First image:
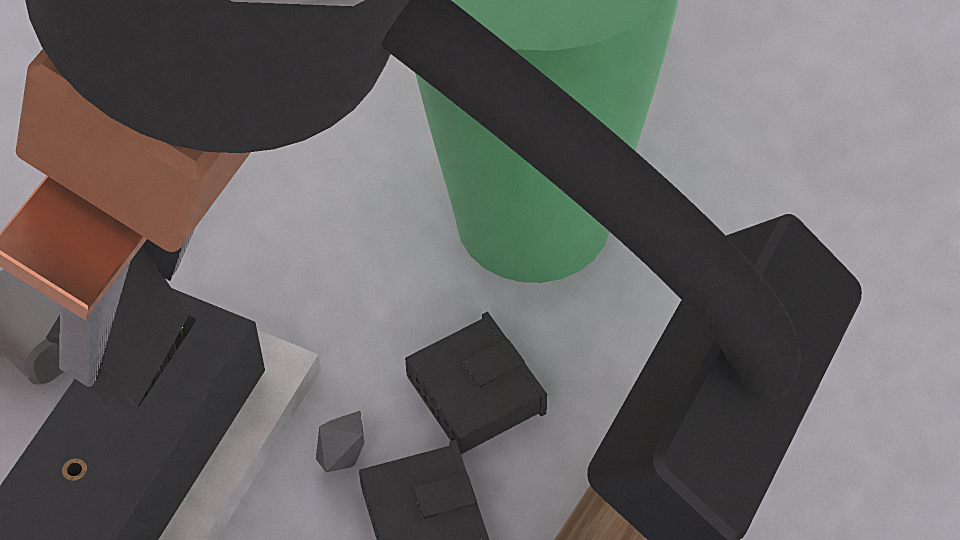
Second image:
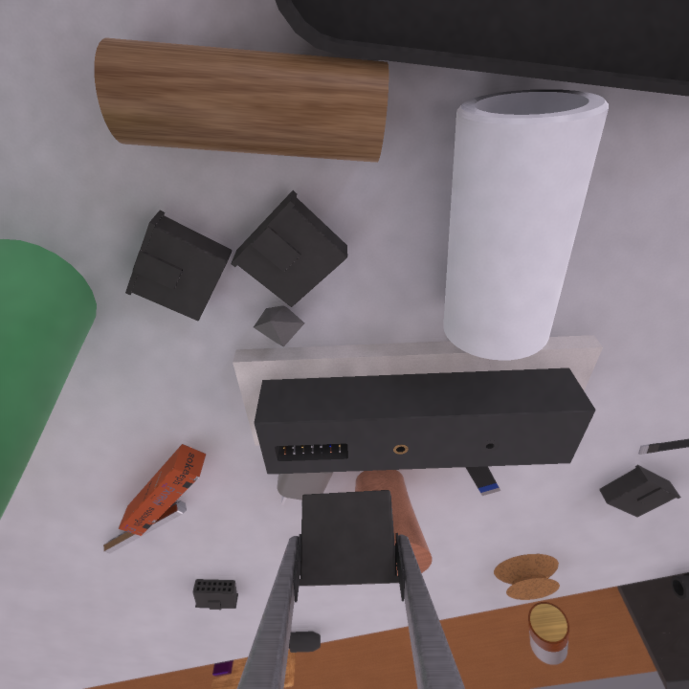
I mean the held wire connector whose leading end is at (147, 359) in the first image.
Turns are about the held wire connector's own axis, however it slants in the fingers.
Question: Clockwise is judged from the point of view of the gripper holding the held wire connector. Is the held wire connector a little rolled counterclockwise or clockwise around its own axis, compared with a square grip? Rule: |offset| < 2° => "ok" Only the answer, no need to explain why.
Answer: counterclockwise
